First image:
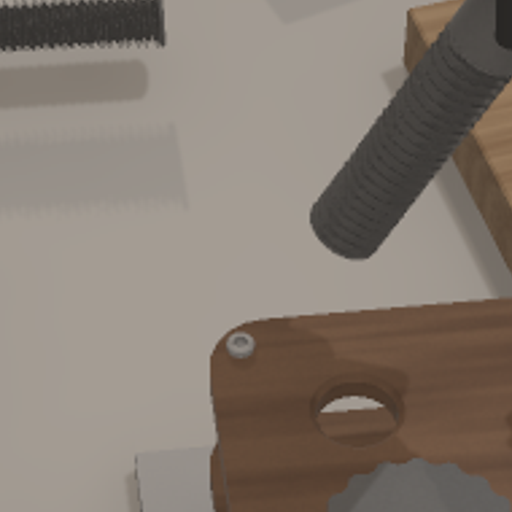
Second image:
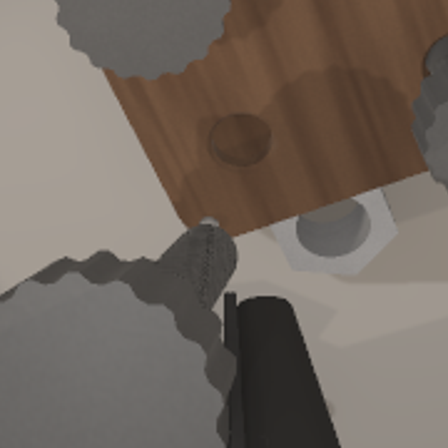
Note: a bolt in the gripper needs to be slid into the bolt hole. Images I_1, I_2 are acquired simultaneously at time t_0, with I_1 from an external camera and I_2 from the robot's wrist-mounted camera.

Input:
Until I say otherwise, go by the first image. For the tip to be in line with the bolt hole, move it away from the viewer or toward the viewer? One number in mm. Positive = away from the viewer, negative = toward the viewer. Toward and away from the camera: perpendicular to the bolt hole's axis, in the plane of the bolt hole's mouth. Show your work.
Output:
The first image: tip at x=342, y=231, bolt hole at x=357, y=410
The second image: tip at x=207, y=254, bolt hole at x=242, y=143
Let g be the gap along the axis, d the offset away from the first image's camera, and s the offset to the right in the first image
s ≈ -4.4 mm
In the first image it looks 26.5 mm out along the axis: 0.62 g + 0.78 d + 0.01 s = 26.5
In the second image it looks -8.4 mm across the axis (right is positive): -1.0 d - 0.09 s = -8.4
Solving: g = 31.7 mm, d = 8.8 mm
Answer: -8.8
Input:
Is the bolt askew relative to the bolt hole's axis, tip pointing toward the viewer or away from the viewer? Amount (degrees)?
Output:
5 deg toward
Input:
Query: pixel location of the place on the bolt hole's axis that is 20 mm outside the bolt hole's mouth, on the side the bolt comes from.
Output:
x=364, y=328
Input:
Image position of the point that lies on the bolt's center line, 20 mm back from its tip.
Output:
x=409, y=142
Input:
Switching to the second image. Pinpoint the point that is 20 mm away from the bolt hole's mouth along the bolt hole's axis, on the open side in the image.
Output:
x=247, y=193
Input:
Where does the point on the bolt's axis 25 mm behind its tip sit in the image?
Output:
x=182, y=286
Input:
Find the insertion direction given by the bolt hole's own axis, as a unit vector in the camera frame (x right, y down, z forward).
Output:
[0.00, -0.45, 0.89]
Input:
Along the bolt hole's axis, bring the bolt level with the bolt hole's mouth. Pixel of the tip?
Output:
x=206, y=166
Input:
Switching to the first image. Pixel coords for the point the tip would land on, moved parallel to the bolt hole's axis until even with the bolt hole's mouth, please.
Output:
x=333, y=364
